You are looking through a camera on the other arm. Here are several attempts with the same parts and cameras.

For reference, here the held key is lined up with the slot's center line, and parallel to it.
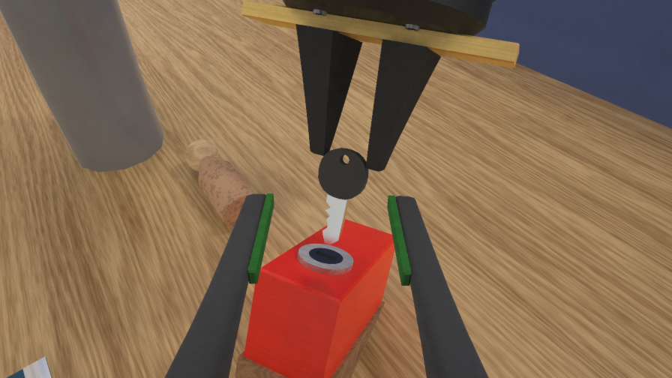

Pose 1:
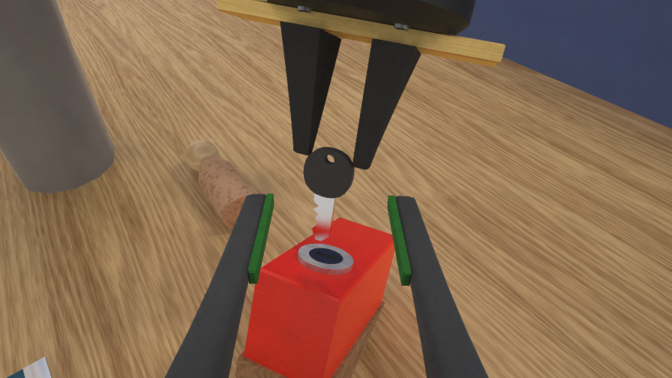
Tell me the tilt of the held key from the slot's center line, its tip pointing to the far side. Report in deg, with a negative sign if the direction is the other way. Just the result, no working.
7
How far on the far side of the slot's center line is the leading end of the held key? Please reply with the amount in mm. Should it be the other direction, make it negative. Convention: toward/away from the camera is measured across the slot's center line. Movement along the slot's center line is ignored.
2.8
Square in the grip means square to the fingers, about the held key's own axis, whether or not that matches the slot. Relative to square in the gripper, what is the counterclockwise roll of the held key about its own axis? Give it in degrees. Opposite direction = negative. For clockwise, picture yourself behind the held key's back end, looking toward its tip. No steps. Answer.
-2
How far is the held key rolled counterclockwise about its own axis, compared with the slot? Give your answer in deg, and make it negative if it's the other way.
7
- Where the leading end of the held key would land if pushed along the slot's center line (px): (316, 251)
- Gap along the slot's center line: 5.8 mm

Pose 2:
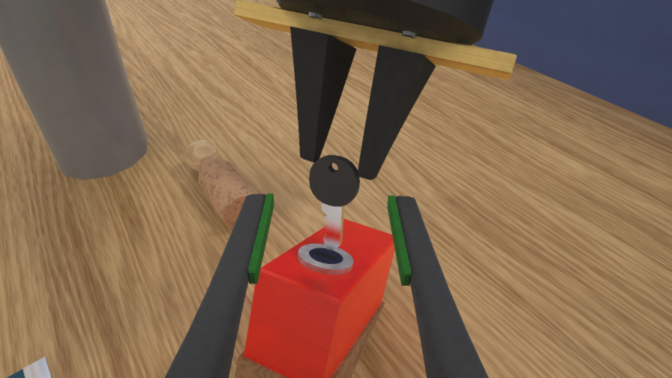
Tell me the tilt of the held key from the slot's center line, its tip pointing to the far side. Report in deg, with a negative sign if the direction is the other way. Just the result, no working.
7
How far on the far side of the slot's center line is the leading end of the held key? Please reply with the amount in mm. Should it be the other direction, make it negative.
-0.5
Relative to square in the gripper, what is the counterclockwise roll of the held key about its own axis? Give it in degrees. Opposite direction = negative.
1
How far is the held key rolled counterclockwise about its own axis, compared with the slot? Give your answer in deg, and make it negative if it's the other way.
1
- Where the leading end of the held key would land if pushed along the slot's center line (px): (329, 256)
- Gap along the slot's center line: 3.9 mm
